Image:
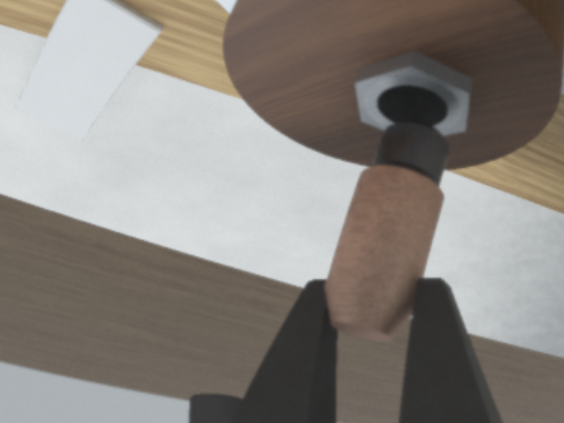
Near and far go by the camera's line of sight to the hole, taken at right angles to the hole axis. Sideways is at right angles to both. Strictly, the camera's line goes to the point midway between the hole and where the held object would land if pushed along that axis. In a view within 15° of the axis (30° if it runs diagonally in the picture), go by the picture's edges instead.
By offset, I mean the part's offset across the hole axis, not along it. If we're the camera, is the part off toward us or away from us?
away from us
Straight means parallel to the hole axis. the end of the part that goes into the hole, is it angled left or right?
right
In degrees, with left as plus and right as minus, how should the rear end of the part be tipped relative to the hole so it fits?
-6.9°
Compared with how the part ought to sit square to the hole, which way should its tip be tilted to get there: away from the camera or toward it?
Away from the camera
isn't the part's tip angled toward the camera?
yes
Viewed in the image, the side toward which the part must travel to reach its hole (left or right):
Left
